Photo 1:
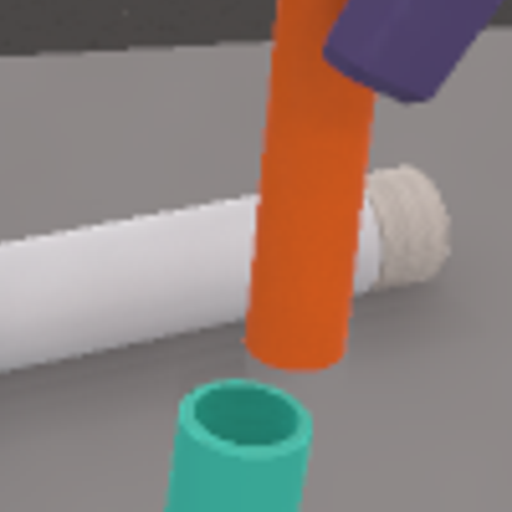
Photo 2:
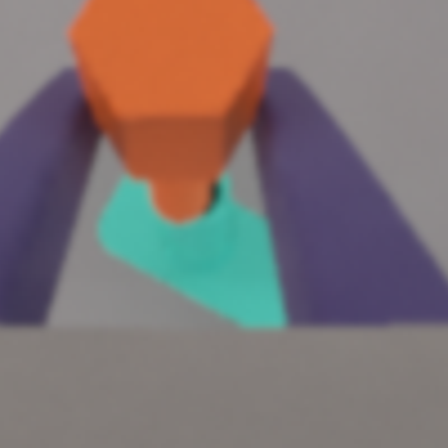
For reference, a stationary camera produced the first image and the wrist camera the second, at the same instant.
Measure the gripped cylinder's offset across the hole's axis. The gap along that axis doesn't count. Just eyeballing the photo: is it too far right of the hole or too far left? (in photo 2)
It's too far left.
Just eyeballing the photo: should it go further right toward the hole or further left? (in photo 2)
It should go further right.
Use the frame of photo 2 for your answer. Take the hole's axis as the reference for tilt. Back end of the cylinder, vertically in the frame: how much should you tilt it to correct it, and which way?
2°, down
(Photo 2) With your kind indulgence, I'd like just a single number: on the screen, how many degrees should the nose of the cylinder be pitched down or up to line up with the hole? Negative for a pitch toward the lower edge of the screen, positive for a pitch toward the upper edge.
+2°
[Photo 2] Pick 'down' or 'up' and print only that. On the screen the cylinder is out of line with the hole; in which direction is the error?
down
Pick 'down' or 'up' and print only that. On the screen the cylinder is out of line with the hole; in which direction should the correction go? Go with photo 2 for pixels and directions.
up
